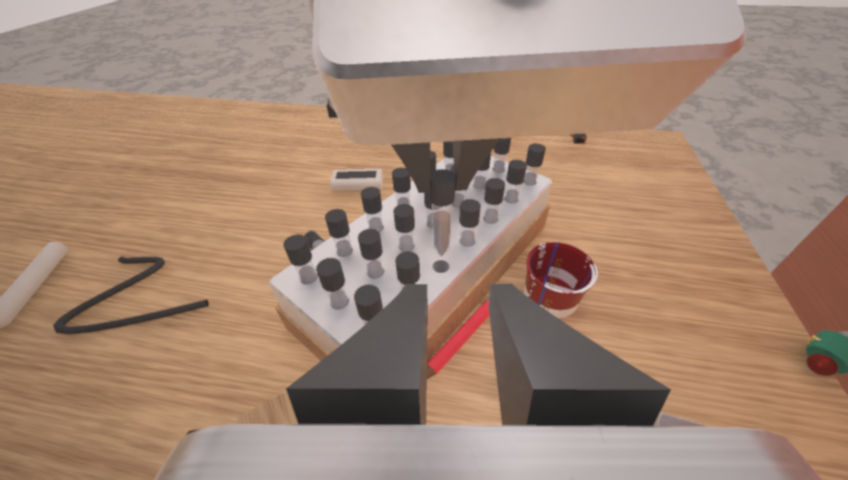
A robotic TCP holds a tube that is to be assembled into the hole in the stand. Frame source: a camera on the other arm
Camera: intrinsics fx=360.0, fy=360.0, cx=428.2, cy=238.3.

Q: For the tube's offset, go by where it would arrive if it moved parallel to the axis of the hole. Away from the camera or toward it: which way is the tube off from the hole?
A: toward
